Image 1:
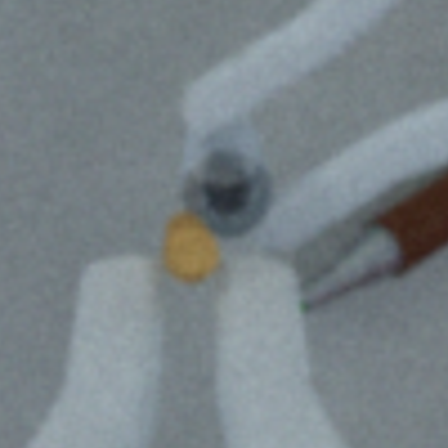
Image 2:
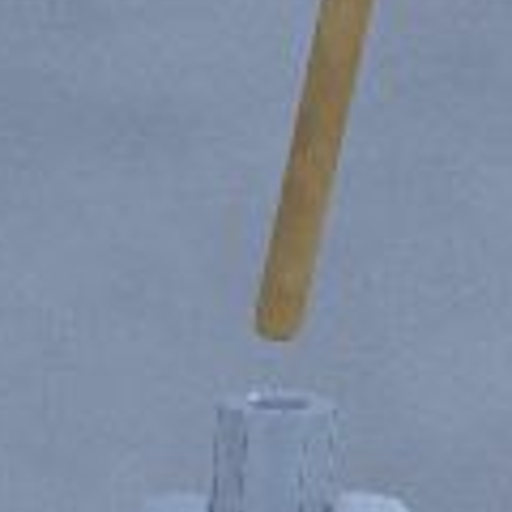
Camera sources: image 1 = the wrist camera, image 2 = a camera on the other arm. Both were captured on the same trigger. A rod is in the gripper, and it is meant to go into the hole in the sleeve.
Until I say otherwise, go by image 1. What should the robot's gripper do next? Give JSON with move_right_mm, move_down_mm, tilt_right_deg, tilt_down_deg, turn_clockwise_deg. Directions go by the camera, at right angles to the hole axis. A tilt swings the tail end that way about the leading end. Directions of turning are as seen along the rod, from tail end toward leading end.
{"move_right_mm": 4.7, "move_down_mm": -3.2, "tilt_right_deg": -1, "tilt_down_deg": 10, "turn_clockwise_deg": 0}
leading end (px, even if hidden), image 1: (184, 231)
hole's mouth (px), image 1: (227, 194)
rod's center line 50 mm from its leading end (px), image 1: (191, 254)
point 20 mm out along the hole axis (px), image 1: (231, 232)
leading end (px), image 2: (274, 336)
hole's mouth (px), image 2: (276, 402)
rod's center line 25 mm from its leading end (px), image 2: (334, 58)
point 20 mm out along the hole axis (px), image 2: (290, 166)
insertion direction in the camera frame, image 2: [-0.06, 0.99, 0.09]
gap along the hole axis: 4.5 mm
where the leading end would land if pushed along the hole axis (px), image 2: (271, 386)
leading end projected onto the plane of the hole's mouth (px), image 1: (185, 222)

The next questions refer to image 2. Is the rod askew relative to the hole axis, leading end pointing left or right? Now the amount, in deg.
left, 9°

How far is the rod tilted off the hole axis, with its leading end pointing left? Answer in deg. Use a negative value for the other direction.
9
